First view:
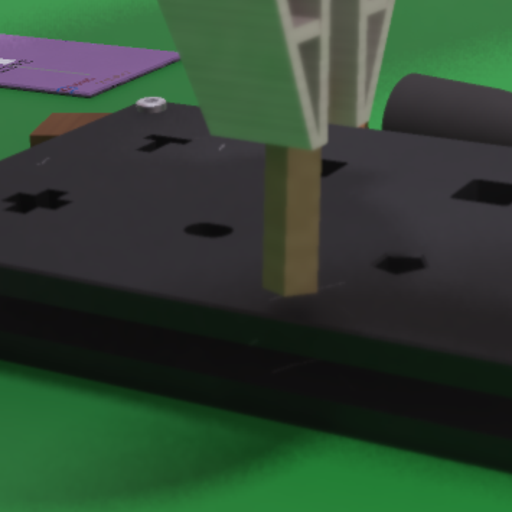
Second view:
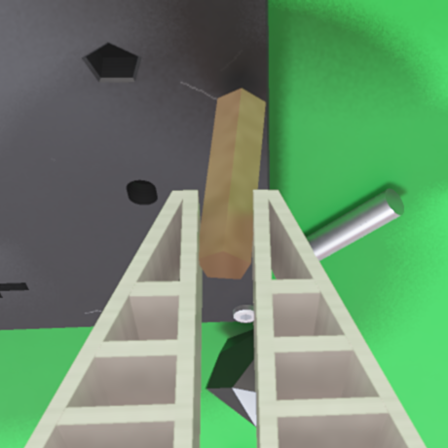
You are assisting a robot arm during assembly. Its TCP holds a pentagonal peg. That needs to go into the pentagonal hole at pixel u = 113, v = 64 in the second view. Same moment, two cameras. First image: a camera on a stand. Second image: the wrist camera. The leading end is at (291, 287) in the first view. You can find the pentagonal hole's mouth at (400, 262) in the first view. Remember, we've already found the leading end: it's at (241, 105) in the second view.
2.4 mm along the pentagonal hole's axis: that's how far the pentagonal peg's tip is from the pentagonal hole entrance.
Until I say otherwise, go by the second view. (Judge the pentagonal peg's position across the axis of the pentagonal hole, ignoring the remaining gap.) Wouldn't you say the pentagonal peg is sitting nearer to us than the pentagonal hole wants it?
No
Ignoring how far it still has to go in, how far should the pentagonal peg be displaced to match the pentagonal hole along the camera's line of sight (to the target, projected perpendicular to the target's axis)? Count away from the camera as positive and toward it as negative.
-4.2 mm
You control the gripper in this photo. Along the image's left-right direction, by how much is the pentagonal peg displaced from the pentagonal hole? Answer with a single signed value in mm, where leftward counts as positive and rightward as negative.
-18.6 mm
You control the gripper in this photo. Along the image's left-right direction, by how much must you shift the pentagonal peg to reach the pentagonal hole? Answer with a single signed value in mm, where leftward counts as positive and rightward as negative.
+18.6 mm
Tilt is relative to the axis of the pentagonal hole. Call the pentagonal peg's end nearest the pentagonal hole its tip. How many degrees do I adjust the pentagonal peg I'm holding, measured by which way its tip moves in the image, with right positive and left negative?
-5.5°
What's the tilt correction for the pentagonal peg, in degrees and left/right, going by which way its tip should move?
5.5° left
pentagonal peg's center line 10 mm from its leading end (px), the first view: (293, 211)
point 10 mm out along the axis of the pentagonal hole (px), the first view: (399, 193)
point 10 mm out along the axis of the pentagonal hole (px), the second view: (108, 118)
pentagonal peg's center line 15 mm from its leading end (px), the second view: (232, 185)
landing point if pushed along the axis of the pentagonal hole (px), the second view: (241, 93)
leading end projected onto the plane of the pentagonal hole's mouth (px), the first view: (292, 304)
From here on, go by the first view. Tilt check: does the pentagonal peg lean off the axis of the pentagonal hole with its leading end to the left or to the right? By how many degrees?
3.5° left
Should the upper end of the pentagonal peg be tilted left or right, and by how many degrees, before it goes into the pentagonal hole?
Left, 3.5 degrees
